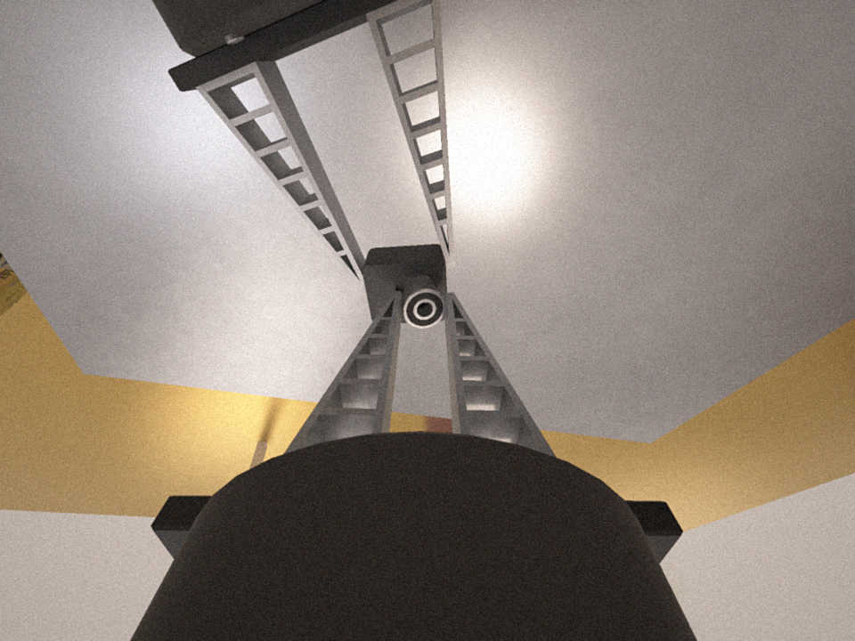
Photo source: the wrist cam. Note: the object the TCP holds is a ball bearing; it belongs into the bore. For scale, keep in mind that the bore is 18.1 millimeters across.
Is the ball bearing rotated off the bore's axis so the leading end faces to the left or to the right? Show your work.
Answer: Leading end at (420, 301)
10 mm back along its center line: (426, 312)
If it were straight, that would be at (420, 315)
The difference has a component of 5.8 px to the right
At about 2.61 px/mm, that's 5.8 / 2.61 = 2.2 mm
Its rear end leans asin(2.2 / 10) = 13° that way, so its leading end points to the left
So: left

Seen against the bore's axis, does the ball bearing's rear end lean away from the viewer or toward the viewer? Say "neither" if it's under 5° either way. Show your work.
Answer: Leading end at (420, 301)
10 mm back along its center line: (426, 312)
If it were straight, that would be at (420, 315)
The difference has a component of 2.8 px toward the viewer
At about 2.15 px/mm, that's 2.8 / 2.15 = 1.3 mm
Its rear end leans asin(1.3 / 10) = 7° that way, so its leading end points away from the viewer
So: toward
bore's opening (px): (416, 292)
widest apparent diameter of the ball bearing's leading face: 42 px
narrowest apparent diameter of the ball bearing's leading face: 37 px
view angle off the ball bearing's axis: 28°
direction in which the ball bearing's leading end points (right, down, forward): [-0.23, -0.47, 0.85]
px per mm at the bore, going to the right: 2.4
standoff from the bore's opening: 6.7 mm
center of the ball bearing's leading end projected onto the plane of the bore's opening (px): (420, 292)
